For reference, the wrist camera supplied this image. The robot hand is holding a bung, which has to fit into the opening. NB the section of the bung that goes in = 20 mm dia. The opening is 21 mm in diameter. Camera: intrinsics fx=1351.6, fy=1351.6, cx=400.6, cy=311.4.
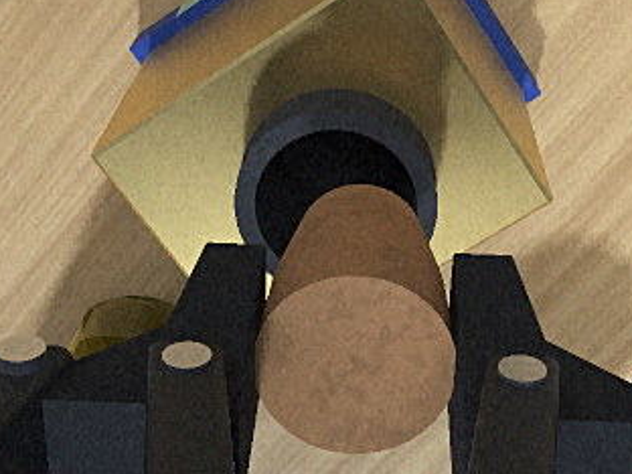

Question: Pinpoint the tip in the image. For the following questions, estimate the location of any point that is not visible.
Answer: (360, 242)
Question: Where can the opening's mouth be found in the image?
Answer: (336, 207)
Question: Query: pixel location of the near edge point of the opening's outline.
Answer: (341, 130)
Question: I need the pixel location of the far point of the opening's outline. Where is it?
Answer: (331, 280)
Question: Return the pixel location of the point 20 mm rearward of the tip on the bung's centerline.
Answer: (357, 316)
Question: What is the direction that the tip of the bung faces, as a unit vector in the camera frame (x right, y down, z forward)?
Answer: [-0.01, -0.46, 0.89]
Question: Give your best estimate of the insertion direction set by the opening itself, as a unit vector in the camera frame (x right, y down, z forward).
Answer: [-0.01, -0.45, 0.89]
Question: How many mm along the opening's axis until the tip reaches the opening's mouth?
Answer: 7 mm
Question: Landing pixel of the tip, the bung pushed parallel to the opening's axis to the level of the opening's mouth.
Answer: (361, 219)
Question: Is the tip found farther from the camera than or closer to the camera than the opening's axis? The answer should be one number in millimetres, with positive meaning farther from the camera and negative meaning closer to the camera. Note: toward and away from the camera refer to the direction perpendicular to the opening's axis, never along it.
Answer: 1
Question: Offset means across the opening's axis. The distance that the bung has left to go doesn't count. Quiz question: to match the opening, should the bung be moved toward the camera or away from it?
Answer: Toward it
